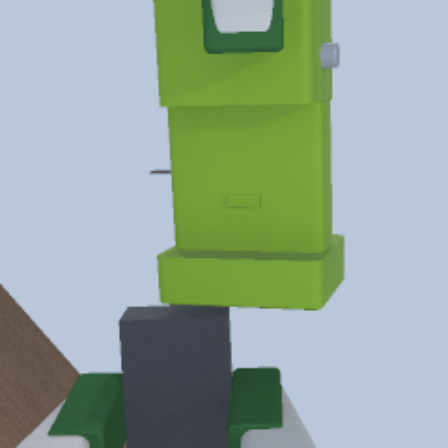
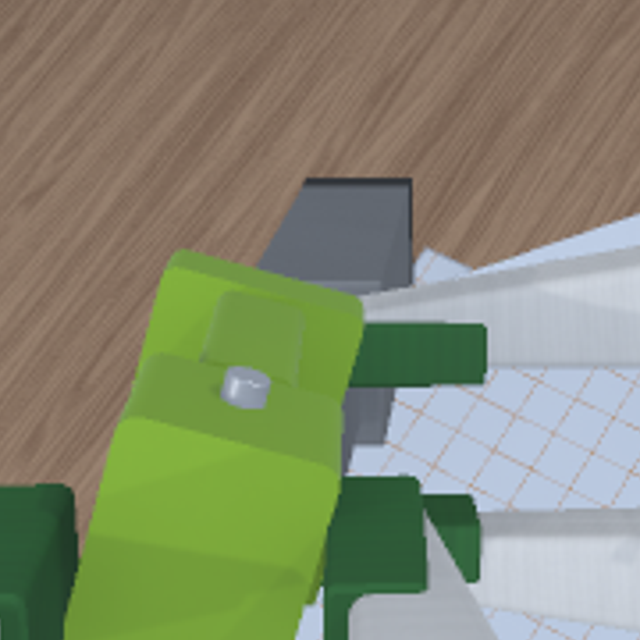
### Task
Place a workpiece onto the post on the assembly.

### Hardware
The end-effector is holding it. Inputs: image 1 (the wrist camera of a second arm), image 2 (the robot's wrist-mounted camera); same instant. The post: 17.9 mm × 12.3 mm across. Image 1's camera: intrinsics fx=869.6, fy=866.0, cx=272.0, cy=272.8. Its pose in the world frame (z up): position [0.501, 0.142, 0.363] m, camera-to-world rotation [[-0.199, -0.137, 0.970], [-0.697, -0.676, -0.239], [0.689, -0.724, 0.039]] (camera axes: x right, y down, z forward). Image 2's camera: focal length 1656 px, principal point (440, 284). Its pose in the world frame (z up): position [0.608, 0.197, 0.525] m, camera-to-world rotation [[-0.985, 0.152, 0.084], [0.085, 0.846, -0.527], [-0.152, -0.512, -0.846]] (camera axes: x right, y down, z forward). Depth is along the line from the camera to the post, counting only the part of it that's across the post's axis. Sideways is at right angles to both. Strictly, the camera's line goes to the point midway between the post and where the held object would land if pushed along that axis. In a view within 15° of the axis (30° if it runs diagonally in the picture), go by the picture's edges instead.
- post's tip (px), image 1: (176, 311)
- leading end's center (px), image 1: (255, 290)
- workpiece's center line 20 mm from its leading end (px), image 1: (251, 176)
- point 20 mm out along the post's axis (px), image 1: (170, 194)
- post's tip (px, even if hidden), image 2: (270, 491)
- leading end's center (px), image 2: (238, 386)
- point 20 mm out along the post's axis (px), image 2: (243, 564)
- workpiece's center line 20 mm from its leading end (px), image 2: (224, 450)
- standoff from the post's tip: 2.6 mm
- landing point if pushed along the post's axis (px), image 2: (242, 379)
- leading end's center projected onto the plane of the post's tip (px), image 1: (256, 305)

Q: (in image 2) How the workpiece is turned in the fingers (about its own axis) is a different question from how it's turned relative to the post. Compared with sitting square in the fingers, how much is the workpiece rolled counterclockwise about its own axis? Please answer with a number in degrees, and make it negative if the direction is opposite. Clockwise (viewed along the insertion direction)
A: -17

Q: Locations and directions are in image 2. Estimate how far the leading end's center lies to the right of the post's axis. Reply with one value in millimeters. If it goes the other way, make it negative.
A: -8.0

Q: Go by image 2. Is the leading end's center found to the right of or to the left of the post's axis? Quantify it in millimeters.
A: left, 8.0 mm

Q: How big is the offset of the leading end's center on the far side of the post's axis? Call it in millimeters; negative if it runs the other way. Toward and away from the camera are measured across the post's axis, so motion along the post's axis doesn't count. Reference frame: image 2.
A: -11.5

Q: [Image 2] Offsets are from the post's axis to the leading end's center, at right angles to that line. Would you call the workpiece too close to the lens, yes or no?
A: Yes

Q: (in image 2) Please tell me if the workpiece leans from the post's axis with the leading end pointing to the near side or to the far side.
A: far side

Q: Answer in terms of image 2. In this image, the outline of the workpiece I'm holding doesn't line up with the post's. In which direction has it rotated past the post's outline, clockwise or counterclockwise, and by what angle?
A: Clockwise, 17°.

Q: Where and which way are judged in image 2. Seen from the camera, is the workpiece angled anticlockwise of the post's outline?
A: No

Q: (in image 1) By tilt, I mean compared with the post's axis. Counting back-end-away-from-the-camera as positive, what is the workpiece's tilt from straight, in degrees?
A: -5 degrees

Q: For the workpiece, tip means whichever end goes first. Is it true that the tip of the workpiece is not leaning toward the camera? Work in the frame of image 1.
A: Yes
